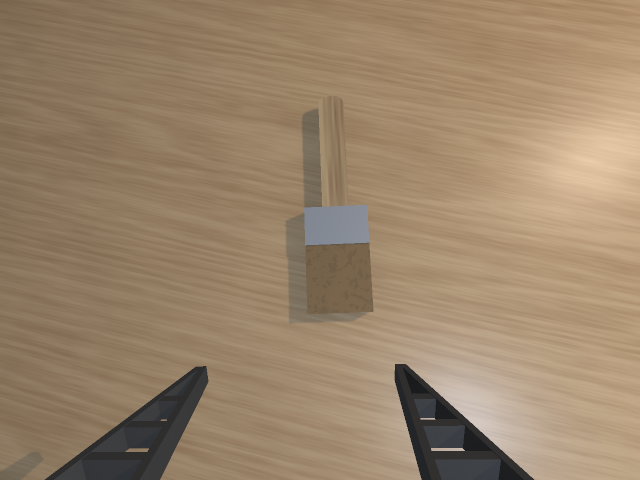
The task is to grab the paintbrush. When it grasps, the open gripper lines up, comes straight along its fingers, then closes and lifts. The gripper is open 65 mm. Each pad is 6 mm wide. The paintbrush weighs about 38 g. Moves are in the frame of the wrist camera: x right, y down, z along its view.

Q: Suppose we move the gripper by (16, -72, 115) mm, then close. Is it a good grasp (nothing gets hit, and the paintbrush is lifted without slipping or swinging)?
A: Yes

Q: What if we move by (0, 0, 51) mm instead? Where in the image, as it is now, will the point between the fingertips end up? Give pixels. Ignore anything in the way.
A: (306, 332)

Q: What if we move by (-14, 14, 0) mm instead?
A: (261, 413)

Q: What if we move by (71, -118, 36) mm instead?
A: (461, 81)

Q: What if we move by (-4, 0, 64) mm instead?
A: (299, 325)

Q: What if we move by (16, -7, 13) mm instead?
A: (342, 341)

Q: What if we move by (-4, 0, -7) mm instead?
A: (287, 382)

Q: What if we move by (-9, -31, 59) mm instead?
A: (290, 269)

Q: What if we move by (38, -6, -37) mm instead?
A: (452, 411)
